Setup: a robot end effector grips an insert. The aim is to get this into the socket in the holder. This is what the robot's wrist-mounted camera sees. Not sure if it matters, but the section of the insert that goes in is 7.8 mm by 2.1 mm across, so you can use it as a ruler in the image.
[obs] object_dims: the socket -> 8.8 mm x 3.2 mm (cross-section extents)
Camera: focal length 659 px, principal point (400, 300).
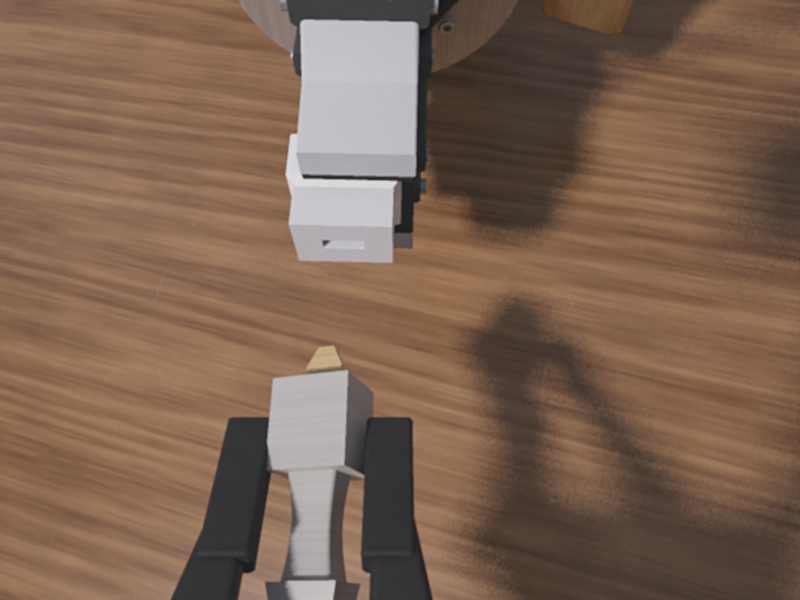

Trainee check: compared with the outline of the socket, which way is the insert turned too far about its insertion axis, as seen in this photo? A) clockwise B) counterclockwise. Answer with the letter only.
B
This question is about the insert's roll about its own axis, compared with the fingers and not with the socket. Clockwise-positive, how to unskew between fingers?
+18°
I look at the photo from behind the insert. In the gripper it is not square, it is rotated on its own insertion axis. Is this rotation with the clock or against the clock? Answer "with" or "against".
against
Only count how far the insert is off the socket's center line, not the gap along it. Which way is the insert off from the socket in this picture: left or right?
left
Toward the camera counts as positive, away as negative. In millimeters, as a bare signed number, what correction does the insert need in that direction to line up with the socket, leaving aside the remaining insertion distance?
6
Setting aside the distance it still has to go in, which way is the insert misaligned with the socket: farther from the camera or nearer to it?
Farther
